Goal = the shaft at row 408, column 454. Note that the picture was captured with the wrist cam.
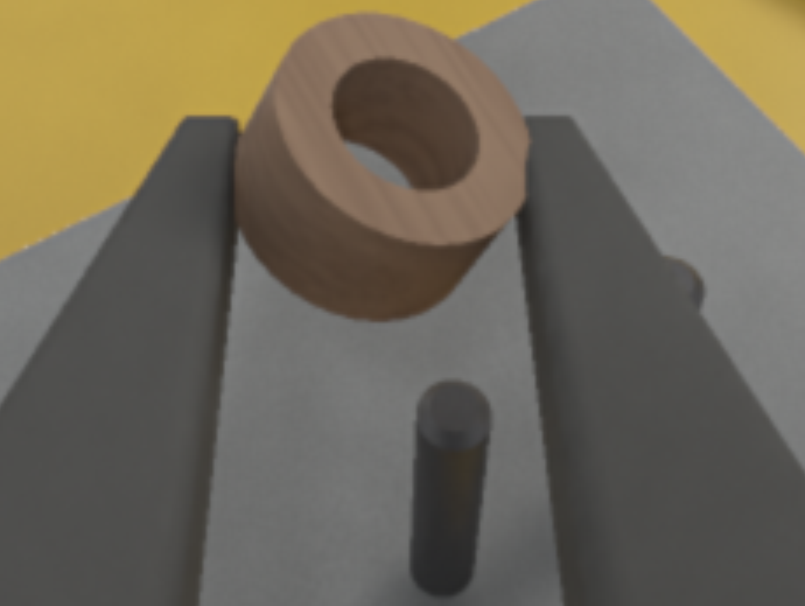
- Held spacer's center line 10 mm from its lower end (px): (391, 145)
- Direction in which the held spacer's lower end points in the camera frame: [-0.37, 0.67, 0.65]
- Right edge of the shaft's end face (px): (479, 409)
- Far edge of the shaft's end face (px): (454, 385)
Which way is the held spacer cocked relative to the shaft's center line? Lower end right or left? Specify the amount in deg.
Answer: Left, 22°
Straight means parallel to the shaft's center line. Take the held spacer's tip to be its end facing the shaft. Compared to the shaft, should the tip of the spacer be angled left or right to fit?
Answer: Right.
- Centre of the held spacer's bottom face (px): (351, 204)
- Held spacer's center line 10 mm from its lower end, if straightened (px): (351, 141)
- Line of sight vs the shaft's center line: 28°
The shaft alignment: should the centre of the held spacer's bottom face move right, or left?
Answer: Right
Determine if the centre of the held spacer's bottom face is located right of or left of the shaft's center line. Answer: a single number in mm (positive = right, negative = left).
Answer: -11.0
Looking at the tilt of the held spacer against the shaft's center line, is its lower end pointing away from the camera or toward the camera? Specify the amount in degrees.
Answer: Toward, 1°
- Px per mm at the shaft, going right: 9.4
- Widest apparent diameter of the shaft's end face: 50 px
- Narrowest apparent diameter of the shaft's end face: 46 px
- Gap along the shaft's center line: 28.9 mm
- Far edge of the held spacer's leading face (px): (357, 102)
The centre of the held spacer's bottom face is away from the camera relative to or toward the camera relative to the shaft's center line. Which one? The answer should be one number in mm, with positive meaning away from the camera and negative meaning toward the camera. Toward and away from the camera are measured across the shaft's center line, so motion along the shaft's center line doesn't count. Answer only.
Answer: 5.4
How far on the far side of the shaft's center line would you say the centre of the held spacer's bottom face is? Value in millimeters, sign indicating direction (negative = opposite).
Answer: 5.4
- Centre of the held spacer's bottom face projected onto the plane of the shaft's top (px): (353, 357)
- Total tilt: 22°
